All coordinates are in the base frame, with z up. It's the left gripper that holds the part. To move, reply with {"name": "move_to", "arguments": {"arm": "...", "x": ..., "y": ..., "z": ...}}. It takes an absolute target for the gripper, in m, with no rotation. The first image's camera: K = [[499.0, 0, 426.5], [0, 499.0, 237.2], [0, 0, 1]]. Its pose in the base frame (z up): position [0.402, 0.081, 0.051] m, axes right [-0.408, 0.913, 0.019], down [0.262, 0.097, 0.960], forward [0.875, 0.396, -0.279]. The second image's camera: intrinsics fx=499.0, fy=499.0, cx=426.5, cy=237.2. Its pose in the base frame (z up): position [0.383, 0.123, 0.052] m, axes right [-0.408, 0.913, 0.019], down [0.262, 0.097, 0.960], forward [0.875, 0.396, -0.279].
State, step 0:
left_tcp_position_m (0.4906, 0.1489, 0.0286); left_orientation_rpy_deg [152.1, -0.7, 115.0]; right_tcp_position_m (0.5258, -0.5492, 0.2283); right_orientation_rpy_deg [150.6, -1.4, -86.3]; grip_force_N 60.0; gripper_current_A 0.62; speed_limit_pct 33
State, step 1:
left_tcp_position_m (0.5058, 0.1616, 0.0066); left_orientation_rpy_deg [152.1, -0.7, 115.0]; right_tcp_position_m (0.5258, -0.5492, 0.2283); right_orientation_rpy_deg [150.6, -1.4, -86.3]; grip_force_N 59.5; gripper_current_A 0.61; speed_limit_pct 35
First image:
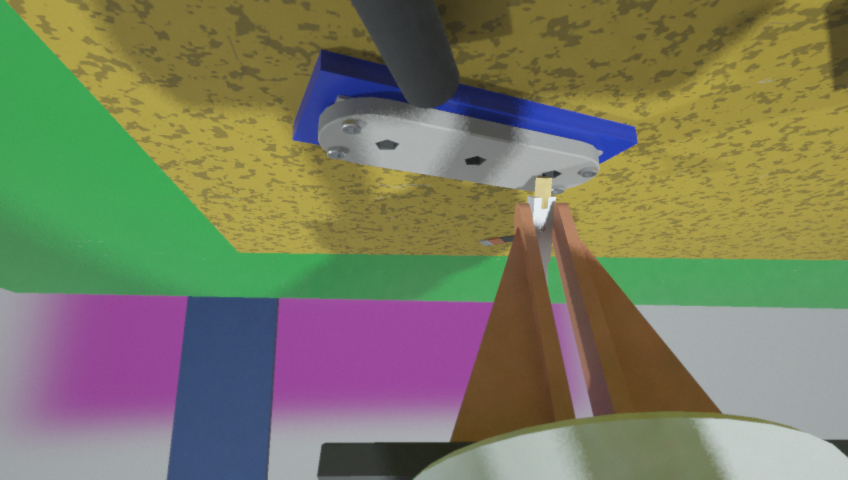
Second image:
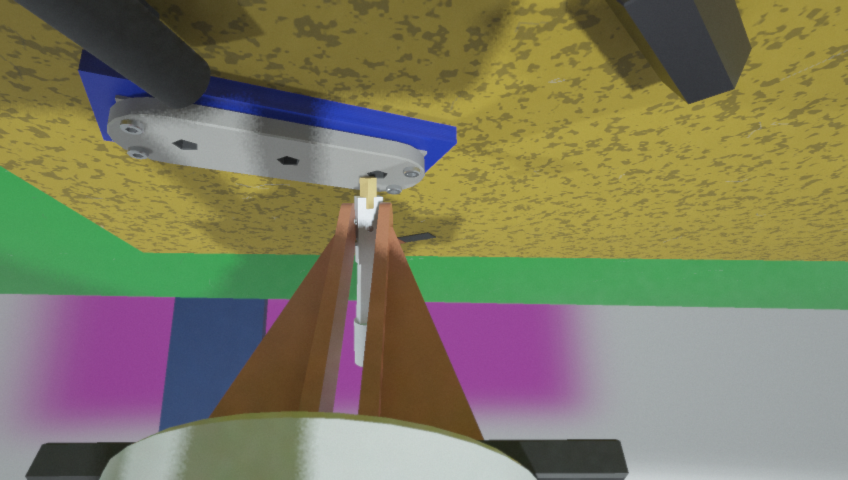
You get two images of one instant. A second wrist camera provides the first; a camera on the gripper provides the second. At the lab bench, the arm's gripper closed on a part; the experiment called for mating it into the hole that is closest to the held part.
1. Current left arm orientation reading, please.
[152.1, -0.7, 115.0]
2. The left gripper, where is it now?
(0.5058, 0.1616, 0.0066)
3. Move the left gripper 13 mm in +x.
{"name": "move_to", "arguments": {"arm": "left", "x": 0.5188, "y": 0.1616, "z": 0.0066}}
